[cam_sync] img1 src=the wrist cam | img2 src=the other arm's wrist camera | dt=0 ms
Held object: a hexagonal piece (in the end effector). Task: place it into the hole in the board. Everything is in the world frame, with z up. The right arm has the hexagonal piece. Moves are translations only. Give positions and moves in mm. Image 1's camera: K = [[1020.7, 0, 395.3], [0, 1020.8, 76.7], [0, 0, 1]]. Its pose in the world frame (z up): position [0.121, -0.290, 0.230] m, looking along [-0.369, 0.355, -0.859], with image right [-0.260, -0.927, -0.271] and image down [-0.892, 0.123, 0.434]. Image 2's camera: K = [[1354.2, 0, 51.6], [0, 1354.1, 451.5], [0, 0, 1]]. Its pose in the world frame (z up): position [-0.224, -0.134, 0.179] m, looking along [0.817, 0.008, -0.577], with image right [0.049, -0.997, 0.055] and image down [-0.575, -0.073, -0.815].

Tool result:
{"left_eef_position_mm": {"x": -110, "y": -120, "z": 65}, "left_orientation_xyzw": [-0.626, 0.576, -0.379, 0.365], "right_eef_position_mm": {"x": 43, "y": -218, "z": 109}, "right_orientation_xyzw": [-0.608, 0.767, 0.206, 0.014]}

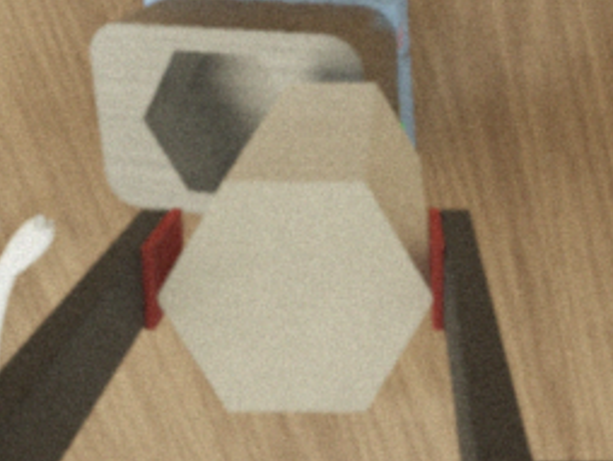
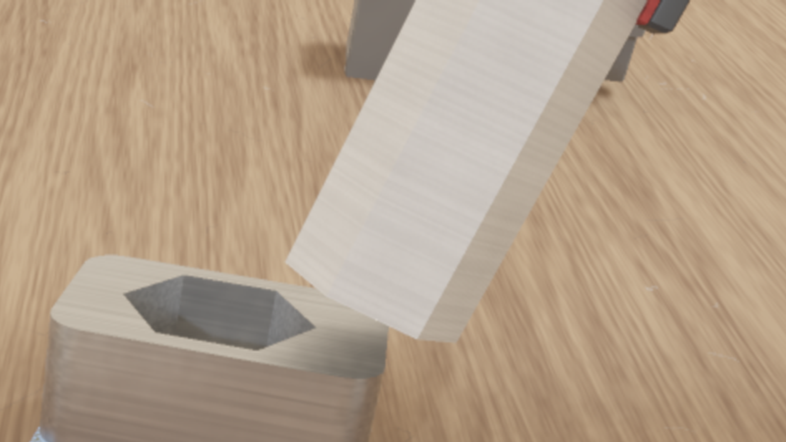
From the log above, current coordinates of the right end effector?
{"x": 43, "y": -218, "z": 109}
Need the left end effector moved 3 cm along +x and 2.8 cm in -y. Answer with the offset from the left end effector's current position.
{"x": 30, "y": -28, "z": 0}
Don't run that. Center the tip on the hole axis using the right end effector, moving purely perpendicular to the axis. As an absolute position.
{"x": 51, "y": -188, "z": 109}
